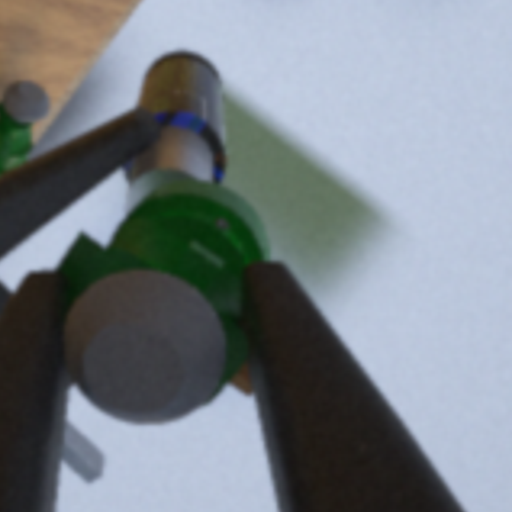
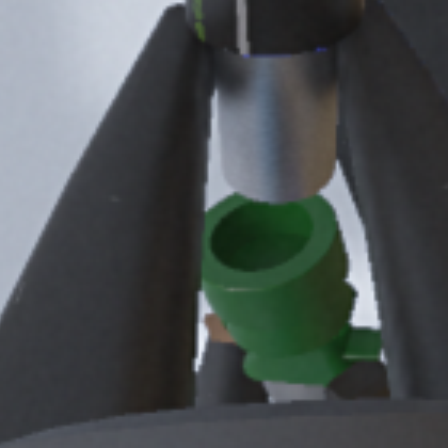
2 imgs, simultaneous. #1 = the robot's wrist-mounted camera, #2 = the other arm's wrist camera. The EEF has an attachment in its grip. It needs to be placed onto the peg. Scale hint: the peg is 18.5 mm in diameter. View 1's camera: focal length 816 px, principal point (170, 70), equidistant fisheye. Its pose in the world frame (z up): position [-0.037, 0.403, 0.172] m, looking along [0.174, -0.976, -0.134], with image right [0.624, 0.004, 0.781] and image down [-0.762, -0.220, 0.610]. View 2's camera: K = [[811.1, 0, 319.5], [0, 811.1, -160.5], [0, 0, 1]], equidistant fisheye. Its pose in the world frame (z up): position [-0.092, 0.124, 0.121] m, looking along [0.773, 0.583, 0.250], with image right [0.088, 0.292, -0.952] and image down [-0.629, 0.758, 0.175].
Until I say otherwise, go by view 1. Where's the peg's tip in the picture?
(168, 209)
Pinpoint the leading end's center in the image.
(194, 252)
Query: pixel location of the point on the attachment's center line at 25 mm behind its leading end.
(170, 298)
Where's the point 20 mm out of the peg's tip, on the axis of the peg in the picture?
(163, 252)
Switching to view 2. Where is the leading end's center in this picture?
(260, 233)
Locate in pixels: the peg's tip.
(278, 165)
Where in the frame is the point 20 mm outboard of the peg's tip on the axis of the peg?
(281, 249)
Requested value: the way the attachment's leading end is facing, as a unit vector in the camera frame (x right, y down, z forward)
[-0.21, -0.93, -0.29]
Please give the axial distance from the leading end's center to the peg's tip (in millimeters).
20
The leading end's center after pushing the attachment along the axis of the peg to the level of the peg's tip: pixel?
(256, 148)
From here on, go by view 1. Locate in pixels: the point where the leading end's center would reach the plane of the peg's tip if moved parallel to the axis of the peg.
(196, 209)
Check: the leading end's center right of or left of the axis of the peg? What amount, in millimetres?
6 mm right
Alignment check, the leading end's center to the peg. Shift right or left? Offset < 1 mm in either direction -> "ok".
left
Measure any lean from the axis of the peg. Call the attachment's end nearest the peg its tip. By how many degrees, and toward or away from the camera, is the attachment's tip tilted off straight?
9 degrees, away from the camera.
